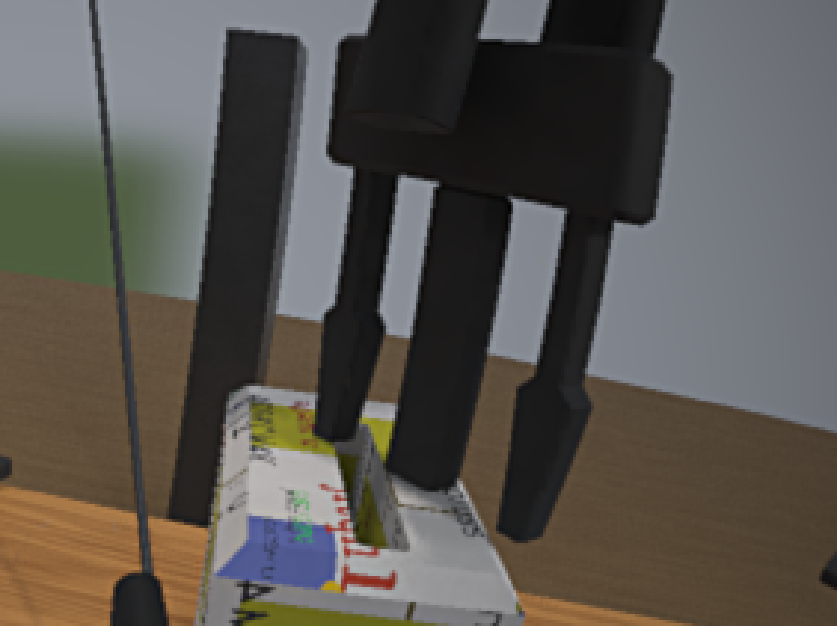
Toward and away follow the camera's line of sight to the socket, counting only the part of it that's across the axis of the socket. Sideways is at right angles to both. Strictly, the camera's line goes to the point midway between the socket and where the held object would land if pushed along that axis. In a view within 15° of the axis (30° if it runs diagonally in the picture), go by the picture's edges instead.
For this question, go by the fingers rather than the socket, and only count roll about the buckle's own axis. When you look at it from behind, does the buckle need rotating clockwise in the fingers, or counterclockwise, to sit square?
clockwise
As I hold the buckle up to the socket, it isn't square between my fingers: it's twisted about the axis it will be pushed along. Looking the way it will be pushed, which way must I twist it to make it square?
Clockwise
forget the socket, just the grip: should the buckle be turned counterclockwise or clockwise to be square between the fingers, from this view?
clockwise
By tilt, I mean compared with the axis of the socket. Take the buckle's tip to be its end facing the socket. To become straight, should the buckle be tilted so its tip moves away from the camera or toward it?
It should be tilted so its tip moves away from the camera.
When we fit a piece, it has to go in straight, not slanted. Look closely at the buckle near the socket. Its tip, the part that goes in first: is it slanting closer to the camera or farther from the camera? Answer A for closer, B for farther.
A
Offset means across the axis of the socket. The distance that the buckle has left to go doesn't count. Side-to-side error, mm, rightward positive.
5.9 mm
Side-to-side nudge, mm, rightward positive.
-5.9 mm
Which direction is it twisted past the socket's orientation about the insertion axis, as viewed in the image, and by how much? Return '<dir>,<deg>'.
counterclockwise,38.7
